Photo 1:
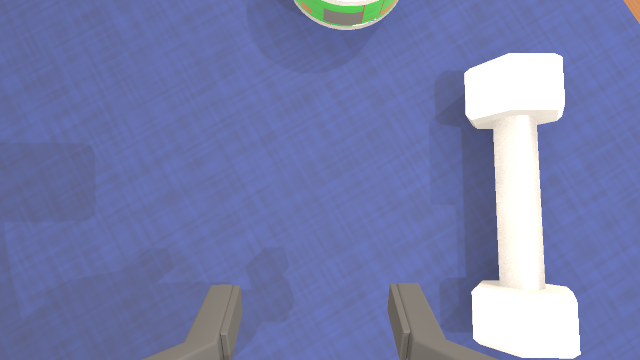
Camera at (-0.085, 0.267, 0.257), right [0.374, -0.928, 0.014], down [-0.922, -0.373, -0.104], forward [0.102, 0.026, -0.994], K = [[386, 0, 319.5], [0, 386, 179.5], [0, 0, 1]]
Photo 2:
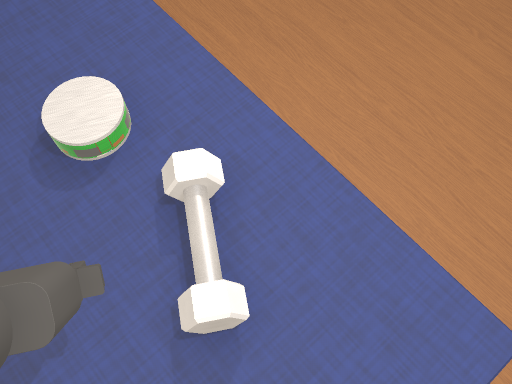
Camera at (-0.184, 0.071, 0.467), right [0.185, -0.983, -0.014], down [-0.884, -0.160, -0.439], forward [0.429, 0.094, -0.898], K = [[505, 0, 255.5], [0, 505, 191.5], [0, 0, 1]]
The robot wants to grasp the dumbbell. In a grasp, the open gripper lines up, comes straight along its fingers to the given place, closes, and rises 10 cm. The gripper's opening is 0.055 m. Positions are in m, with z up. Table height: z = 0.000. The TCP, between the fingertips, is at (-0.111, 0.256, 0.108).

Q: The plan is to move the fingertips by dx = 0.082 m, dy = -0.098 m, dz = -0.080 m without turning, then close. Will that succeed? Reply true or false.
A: true
